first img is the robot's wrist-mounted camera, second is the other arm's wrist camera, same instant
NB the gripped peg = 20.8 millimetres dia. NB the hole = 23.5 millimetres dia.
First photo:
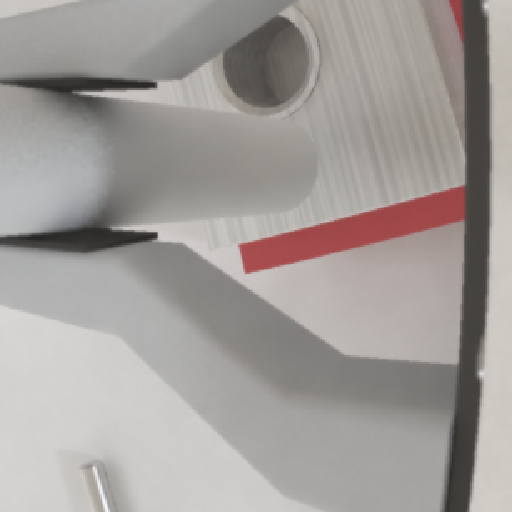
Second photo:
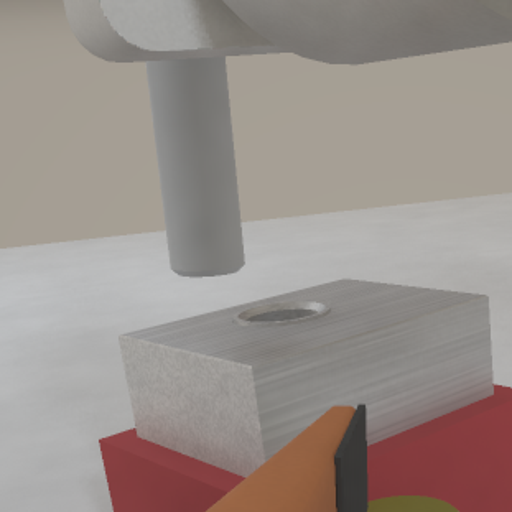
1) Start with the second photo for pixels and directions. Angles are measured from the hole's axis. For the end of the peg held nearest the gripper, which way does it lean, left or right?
right
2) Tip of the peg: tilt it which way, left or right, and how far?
3° to the right
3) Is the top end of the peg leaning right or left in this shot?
Right.
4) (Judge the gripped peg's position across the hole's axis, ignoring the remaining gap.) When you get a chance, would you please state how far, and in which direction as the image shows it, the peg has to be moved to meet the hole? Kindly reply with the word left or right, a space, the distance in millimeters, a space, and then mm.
right 20 mm
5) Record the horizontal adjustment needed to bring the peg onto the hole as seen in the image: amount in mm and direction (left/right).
20 mm right
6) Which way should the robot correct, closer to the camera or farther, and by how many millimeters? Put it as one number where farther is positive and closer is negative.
+19 mm
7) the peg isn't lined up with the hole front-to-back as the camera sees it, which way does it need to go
back, away from the camera
